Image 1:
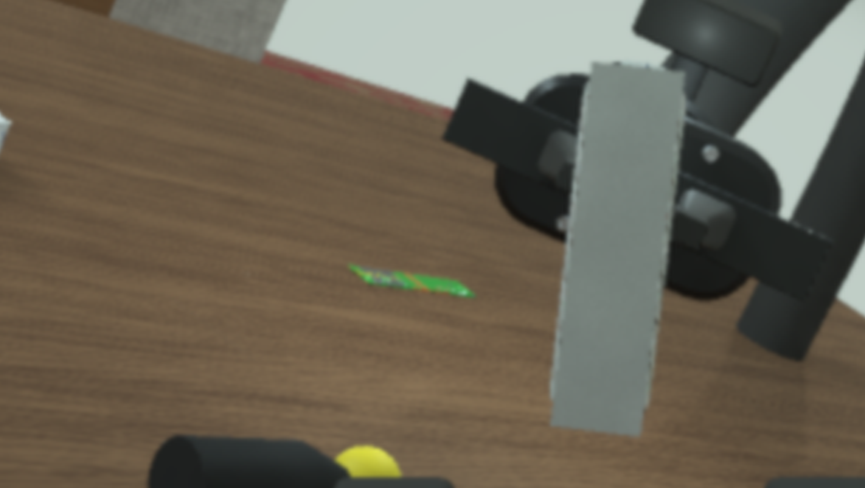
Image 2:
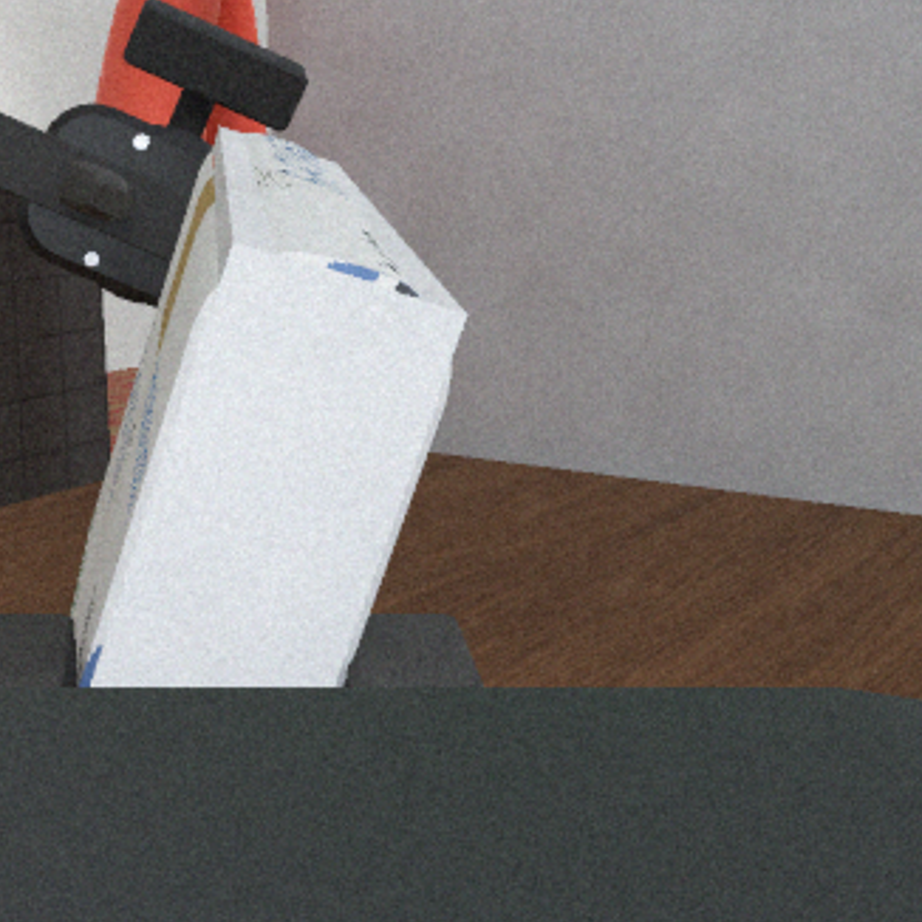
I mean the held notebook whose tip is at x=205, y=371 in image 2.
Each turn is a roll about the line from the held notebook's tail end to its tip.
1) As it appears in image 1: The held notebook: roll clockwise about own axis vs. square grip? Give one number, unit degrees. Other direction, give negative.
-17.3
